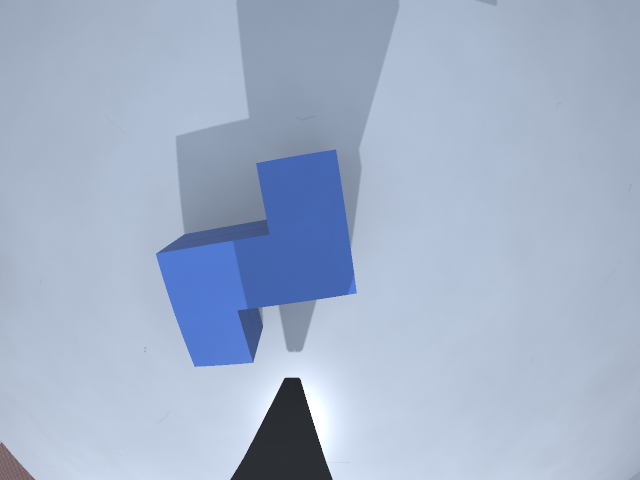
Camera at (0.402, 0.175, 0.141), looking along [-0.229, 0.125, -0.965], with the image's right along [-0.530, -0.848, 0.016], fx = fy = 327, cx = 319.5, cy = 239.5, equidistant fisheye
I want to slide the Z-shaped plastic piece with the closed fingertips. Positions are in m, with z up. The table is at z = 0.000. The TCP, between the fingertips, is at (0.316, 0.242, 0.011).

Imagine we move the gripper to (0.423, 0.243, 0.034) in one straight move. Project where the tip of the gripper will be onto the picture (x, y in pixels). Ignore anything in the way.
(129, 211)

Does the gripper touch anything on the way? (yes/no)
yes
